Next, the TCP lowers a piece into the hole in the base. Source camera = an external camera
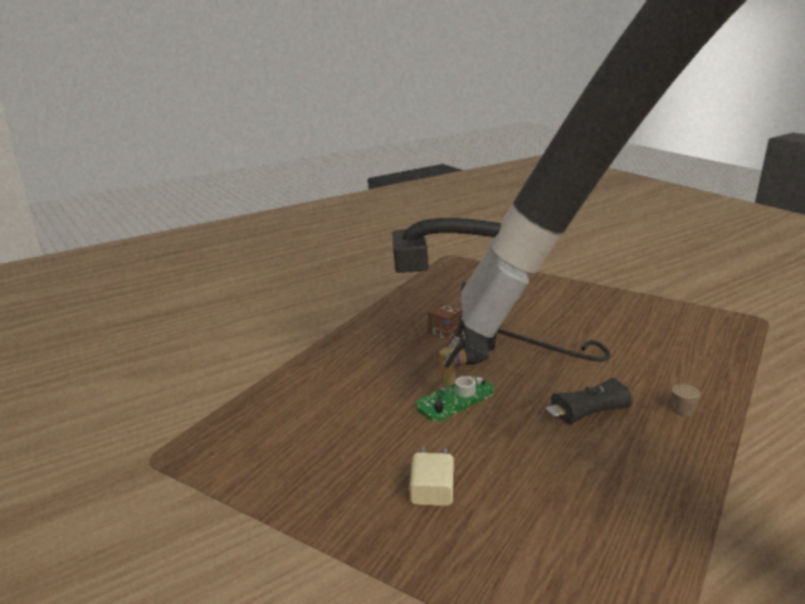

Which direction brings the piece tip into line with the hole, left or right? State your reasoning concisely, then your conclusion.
Lower end at [448, 382], hole at [465, 381]
Gap along the axis ≈ 0.4 mm
Pushed straight in, it lands at [448, 382]
Its miss has a component of 17.0 px left
Scale that way ≈ 1.02 px/mm
Offset = 17.0 / 1.02 = 16.7 mm
Final answer: Right
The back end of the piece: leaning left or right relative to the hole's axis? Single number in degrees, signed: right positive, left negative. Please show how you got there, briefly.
Lower end at [448, 382]
30 mm back along its center line: [447, 356]
If it were straight, that would be at [448, 356]
The difference has a component of 1.4 px left
At about 1.04 px/mm, that's 1.4 / 1.04 = 1.3 mm
Its back end leans asin(1.3 / 30) = 2° that way, so its lower end points right
Final answer: -2
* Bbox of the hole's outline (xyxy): [457, 377, 472, 385]
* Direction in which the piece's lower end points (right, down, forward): [0.06, 0.90, 0.44]
